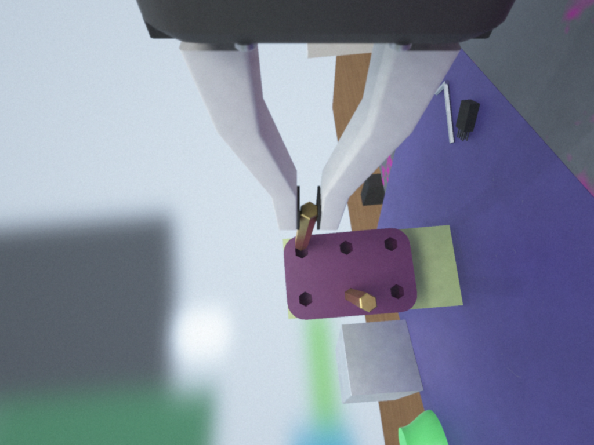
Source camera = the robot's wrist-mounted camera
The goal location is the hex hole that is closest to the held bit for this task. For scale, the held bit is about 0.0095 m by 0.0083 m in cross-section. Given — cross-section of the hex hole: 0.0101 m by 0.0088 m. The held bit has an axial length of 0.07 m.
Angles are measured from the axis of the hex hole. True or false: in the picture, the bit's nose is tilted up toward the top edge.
False
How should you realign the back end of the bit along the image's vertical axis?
Tilt it down
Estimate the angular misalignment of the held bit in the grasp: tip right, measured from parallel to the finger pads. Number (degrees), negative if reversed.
-2.6
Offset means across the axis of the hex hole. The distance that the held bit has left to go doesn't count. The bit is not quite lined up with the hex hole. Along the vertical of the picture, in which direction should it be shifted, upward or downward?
Downward
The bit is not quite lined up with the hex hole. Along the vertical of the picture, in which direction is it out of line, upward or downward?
Upward
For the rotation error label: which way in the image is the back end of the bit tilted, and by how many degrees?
Right, 4.2°
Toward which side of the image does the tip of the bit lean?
Left
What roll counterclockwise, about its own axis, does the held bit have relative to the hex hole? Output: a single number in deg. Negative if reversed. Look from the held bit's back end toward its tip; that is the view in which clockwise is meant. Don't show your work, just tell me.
-4.7
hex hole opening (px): (301, 251)
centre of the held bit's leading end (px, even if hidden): (301, 244)
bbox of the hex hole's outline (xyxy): [295, 244, 308, 258]
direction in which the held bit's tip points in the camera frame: [-0.05, 0.30, 0.95]
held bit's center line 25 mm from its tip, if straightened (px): (300, 240)
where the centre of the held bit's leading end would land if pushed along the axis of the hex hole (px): (301, 244)
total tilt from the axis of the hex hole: 8.8°
